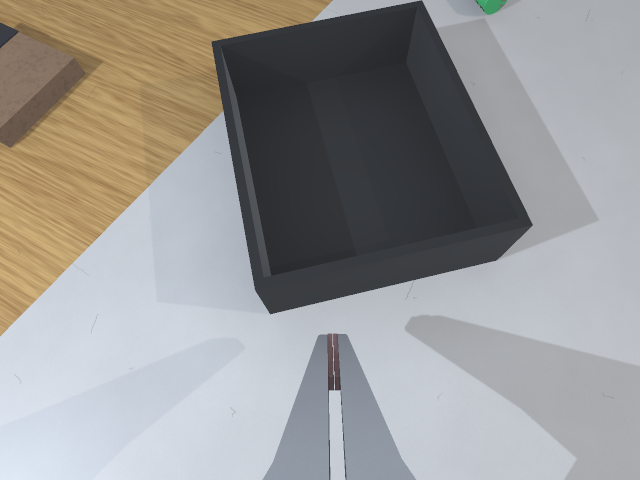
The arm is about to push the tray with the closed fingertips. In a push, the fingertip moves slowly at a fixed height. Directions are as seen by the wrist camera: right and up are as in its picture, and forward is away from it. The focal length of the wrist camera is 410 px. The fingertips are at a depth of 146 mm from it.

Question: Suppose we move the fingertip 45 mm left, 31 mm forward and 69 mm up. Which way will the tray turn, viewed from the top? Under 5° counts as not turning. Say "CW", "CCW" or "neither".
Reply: CW

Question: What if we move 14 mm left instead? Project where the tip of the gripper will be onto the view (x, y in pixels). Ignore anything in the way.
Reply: [293, 339]
